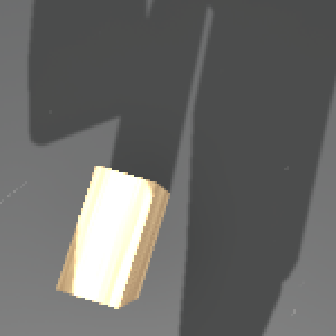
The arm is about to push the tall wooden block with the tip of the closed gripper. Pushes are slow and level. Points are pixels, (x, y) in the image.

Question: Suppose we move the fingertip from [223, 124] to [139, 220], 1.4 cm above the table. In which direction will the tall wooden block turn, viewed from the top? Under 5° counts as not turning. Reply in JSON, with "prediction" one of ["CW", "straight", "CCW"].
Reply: {"prediction": "straight"}
